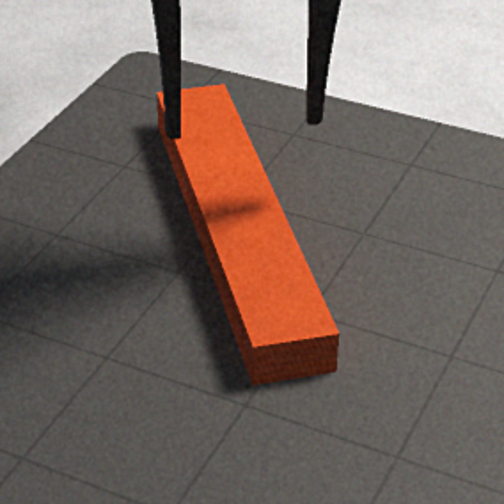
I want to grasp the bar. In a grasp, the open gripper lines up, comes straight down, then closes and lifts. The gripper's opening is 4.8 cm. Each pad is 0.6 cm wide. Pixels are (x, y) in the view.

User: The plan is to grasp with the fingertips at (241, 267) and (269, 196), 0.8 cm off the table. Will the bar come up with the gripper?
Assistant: No
